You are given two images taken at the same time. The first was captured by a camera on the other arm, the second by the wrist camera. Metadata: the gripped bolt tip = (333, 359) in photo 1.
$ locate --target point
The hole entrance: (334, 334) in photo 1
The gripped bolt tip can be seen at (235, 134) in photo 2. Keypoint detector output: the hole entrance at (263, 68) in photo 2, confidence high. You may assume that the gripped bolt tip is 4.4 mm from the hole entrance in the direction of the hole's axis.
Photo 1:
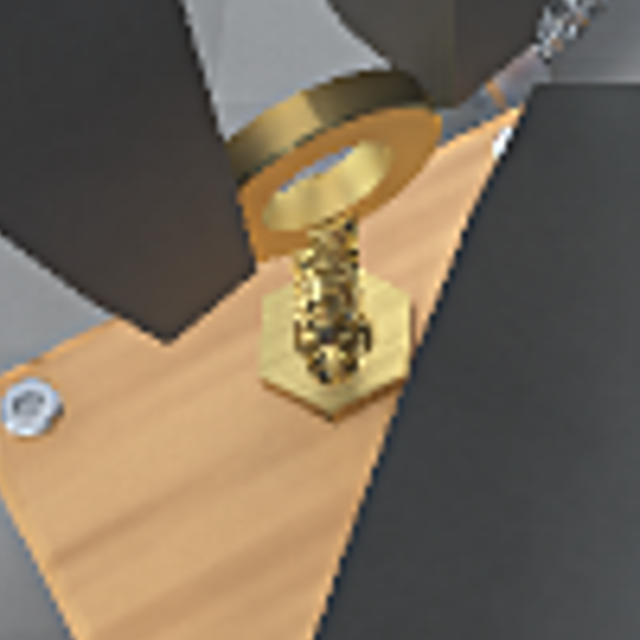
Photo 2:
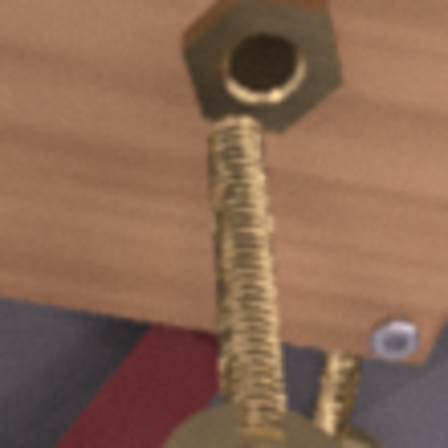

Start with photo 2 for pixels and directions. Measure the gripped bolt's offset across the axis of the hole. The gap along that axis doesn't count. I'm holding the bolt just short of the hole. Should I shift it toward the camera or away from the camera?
I should shift it toward the camera.

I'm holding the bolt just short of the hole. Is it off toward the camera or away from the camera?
It's off away from the camera.

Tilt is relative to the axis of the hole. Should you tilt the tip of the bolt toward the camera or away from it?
away

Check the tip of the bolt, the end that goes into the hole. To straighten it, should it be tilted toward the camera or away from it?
Away from it

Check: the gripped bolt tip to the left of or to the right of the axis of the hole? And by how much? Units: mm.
Left, 2.9 mm

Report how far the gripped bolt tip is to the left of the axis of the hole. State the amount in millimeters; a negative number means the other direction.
2.9

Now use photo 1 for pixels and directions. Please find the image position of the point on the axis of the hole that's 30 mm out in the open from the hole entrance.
(282, 160)

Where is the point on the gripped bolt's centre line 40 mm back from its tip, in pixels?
(316, 157)

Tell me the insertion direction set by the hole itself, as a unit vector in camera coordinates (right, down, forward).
[0.00, 0.45, 0.89]

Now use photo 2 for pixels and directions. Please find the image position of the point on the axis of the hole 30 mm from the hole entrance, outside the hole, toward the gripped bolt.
(286, 313)

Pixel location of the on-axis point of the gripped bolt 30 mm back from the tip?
(254, 421)

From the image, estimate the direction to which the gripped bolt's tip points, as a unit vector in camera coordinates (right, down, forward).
[-0.02, -0.88, 0.47]

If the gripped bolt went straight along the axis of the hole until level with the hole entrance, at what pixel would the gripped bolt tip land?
(232, 102)

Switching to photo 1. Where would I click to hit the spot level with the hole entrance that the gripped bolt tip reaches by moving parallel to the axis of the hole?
(340, 379)

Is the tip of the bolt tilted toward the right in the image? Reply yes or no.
no

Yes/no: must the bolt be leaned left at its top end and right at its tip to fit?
yes
